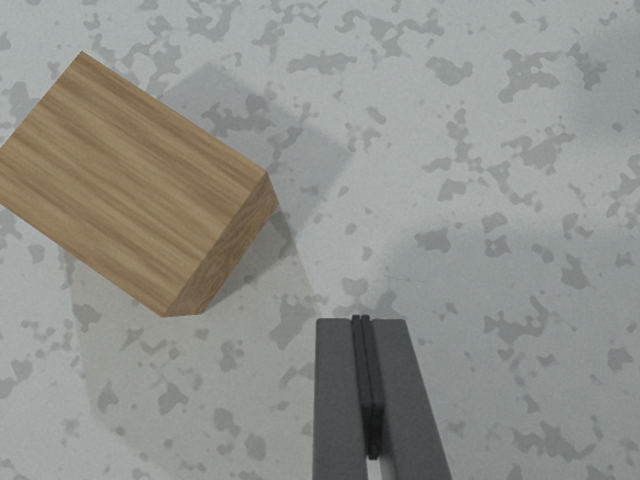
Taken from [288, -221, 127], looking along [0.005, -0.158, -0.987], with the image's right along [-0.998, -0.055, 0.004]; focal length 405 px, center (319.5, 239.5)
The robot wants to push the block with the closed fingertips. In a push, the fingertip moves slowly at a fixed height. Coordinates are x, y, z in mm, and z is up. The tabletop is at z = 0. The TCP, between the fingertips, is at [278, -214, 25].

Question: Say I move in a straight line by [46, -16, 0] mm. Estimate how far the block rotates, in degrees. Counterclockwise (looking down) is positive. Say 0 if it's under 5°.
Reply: -15
